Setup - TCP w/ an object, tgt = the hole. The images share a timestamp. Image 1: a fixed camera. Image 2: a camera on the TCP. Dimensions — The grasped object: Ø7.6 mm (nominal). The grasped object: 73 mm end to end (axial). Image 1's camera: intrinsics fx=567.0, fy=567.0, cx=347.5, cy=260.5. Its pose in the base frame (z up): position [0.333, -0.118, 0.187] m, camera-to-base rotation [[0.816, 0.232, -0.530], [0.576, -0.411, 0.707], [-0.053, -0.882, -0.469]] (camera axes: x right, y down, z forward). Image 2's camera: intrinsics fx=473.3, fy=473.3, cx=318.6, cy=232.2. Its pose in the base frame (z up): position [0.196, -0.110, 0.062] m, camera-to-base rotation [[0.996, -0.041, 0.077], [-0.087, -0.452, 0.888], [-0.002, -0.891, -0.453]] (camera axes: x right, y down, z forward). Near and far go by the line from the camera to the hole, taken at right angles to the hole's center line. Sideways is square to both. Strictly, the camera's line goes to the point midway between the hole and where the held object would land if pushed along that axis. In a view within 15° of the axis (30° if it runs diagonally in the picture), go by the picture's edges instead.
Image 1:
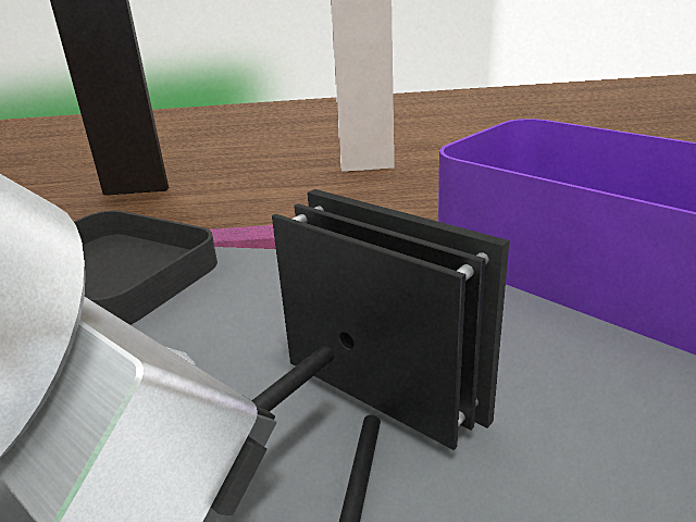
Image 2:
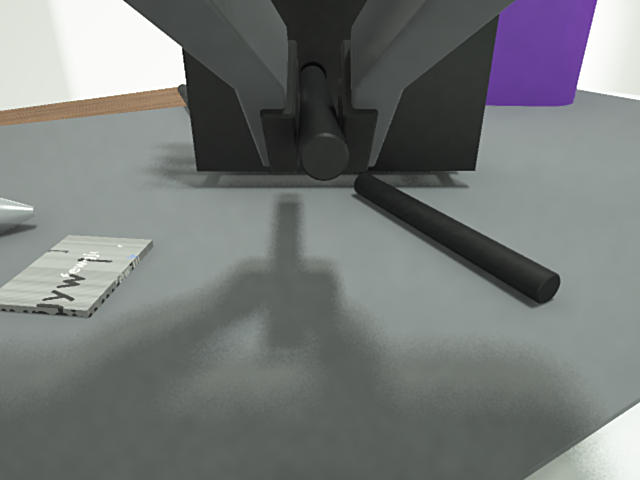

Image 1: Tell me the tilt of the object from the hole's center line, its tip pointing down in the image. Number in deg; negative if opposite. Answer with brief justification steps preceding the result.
Tip at [327, 352]
30 mm back along its center line: [279, 391]
If it were straight, that would be at [276, 390]
The difference has a component of 2.1 px down in the image
At about 2.56 px/mm, that's 2.1 / 2.56 = 0.8 mm
Its tail end leans asin(0.8 / 30) = 2° that way, so its tip points up in the image
Answer: -2
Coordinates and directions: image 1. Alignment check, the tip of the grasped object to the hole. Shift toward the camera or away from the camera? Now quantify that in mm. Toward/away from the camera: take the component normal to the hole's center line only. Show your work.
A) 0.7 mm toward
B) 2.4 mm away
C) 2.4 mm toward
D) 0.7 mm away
Tip at [327, 352], hole at [346, 341]
Gap along the axis ≈ 12.1 mm
Pushed straight in, it lands at [346, 339]
Its miss has a component of 1.0 px toward the camera
Scale that way ≈ 1.35 px/mm
Offset = 1.0 / 1.35 = 0.7 mm
Answer: D
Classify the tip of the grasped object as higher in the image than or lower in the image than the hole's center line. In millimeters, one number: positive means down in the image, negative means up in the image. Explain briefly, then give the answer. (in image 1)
Tip at [327, 352], hole at [346, 341]
Gap along the axis ≈ 12.1 mm
Pushed straight in, it lands at [346, 339]
Its miss has a component of 1.6 px up in the image
Scale that way ≈ 2.27 px/mm
Offset = 1.6 / 2.27 = 0.7 mm
Answer: -0.7
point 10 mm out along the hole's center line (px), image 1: [331, 352]
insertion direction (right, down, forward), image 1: [0.65, -0.39, 0.66]
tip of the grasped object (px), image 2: [312, 79]
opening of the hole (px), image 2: [312, 76]
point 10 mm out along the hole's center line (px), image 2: [312, 81]
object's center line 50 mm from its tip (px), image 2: [318, 121]
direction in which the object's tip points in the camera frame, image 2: [-0.04, -0.45, 0.89]
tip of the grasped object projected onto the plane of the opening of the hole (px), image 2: [312, 73]
